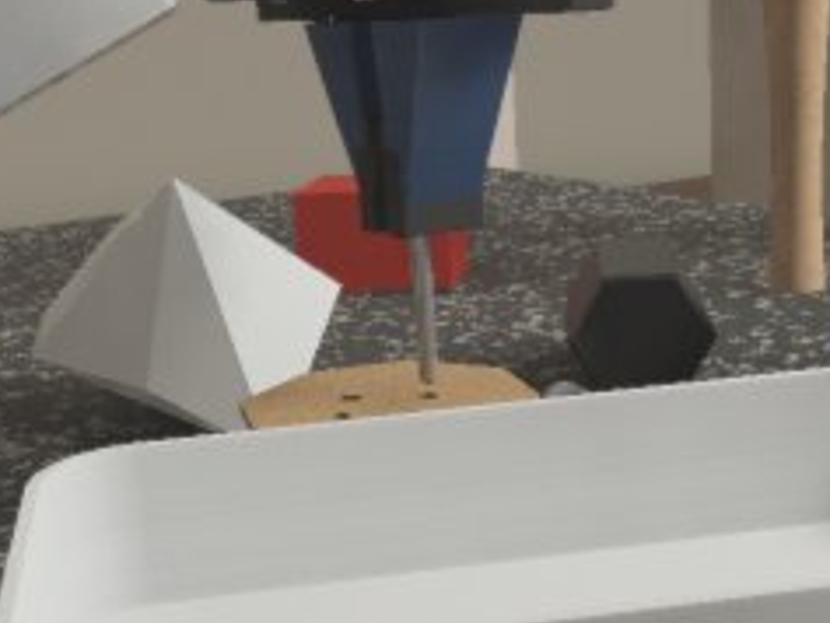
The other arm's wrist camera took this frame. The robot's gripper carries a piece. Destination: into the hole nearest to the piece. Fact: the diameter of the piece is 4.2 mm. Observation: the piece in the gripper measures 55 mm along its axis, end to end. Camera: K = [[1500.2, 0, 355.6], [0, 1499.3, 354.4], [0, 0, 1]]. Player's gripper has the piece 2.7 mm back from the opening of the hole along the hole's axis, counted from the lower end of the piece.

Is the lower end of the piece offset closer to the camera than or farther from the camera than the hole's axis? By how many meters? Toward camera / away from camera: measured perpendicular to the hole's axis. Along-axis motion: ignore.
Hard to tell from this view: probably between 0.0090 m closer and 0.0030 m farther. A closer look or another angle would help.
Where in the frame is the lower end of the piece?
(428, 383)
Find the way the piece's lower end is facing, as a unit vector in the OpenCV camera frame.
[0.07, 0.97, 0.24]
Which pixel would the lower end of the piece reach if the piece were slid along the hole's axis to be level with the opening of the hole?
(429, 395)
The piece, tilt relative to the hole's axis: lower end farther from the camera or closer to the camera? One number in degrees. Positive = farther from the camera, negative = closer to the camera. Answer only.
+0.2
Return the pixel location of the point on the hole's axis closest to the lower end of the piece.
(425, 384)
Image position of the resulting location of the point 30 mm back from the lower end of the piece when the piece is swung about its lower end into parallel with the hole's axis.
(420, 248)
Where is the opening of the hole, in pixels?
(425, 396)
